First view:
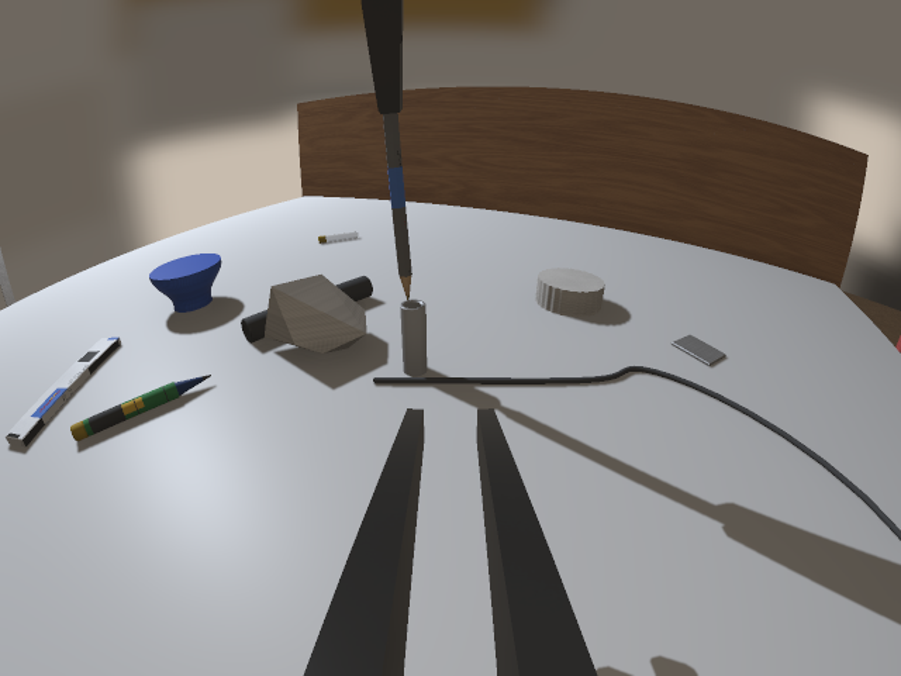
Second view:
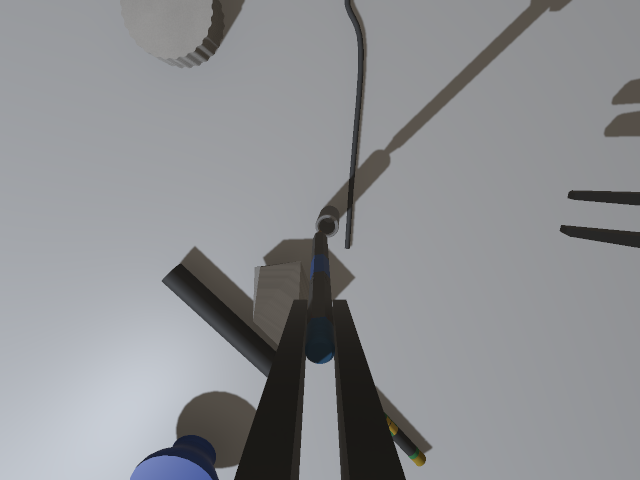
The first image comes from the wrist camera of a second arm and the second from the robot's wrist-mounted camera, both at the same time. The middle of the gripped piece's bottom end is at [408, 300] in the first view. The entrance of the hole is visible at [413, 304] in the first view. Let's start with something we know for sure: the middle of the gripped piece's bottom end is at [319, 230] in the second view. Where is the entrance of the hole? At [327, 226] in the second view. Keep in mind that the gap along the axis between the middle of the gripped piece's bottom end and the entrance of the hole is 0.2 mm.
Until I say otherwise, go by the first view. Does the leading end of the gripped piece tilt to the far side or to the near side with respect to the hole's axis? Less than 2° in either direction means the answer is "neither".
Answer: Far side
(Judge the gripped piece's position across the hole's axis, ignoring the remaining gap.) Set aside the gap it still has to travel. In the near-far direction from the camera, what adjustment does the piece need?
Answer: Move it nearer the camera.
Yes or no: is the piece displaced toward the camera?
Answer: No
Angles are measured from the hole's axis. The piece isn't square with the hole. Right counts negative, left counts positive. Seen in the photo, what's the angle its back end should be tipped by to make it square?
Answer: -4°
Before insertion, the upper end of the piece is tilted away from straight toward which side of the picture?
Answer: Left
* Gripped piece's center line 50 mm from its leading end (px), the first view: [399, 218]
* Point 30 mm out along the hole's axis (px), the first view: [411, 254]
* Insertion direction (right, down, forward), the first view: [-0.01, 0.88, 0.48]
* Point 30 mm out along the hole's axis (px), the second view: [324, 236]
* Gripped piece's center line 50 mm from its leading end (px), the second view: [319, 257]
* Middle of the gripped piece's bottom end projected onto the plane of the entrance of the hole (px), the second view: [320, 230]
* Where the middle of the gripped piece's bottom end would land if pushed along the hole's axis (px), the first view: [408, 301]
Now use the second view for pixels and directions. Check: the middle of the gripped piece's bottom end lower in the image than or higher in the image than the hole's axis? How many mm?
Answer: Lower, 2.9 mm
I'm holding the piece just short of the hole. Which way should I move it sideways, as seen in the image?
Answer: Right.
